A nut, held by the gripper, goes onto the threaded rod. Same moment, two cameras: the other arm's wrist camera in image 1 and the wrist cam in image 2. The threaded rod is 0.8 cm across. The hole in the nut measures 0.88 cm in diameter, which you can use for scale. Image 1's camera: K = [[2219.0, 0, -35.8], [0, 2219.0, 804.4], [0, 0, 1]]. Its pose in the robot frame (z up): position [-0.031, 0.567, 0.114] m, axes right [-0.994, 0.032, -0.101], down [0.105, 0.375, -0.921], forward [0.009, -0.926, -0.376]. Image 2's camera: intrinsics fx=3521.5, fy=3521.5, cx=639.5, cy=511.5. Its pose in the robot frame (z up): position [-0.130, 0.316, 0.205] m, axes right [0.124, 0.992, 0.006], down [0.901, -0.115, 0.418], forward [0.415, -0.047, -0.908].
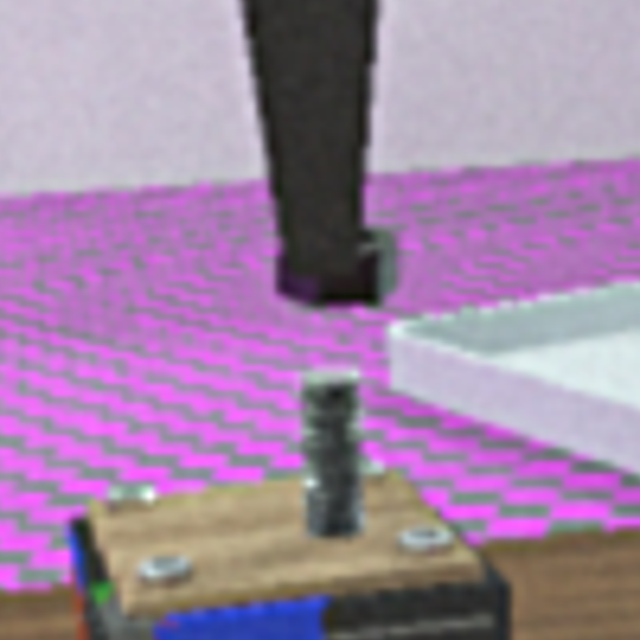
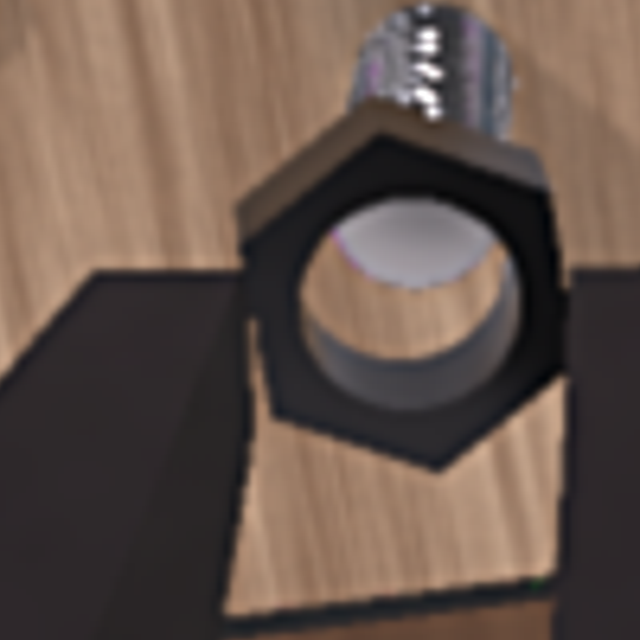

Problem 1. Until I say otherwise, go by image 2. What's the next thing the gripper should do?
Tilt the nut's back end 6° left and 5° to the far side, pivoting on its leading end. Shift the nut 1.3 mm to the far side. Then guide it straight on.
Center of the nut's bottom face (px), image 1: (336, 294)
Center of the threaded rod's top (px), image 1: (328, 373)
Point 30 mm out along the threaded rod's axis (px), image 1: (318, 117)
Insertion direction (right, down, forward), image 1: [0.10, 0.92, 0.38]
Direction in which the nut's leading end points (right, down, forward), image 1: [0.04, 0.87, 0.49]
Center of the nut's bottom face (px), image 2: (400, 259)
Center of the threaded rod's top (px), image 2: (413, 211)
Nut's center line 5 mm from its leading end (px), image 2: (407, 293)
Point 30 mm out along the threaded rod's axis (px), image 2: (371, 487)
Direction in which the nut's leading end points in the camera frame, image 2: [-0.12, -0.35, 0.93]
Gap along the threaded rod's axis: 9.5 mm
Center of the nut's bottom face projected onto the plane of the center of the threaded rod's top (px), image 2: (412, 184)
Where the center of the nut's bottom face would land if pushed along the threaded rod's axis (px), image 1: (339, 373)
